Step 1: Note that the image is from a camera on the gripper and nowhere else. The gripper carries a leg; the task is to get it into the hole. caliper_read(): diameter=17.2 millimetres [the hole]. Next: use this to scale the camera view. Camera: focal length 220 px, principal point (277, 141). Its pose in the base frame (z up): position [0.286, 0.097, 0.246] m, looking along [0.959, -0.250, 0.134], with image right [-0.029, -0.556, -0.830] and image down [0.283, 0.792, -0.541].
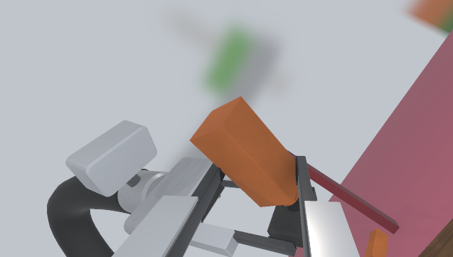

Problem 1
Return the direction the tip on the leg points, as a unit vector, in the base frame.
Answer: [0.64, 0.11, -0.76]

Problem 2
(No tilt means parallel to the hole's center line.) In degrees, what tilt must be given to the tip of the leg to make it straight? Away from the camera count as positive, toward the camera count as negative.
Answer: +6°

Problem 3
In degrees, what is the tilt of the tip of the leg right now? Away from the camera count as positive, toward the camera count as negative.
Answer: -6°

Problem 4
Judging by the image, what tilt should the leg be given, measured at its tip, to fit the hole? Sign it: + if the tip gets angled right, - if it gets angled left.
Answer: -18°

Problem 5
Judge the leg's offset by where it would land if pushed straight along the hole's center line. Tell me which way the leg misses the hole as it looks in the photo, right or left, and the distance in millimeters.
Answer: Left, 2.1 millimeters

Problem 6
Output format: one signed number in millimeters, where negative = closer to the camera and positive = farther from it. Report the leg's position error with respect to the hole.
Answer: -5.1

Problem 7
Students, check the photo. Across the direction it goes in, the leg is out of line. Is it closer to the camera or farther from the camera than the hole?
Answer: Closer

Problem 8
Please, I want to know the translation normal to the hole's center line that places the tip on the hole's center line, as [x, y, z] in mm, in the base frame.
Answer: [3.0, -4.3, 1.8]

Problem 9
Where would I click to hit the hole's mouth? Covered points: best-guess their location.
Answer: (295, 202)

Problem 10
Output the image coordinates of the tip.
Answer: (290, 197)

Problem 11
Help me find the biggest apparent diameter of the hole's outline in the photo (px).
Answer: 22

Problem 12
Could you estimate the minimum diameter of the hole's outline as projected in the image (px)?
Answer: 18

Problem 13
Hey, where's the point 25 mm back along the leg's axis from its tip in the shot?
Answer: (270, 176)

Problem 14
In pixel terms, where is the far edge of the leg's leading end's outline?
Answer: (288, 190)

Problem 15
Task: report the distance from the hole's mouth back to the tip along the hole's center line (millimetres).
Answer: 14.3

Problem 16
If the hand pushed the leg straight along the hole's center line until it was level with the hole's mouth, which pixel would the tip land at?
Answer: (294, 208)
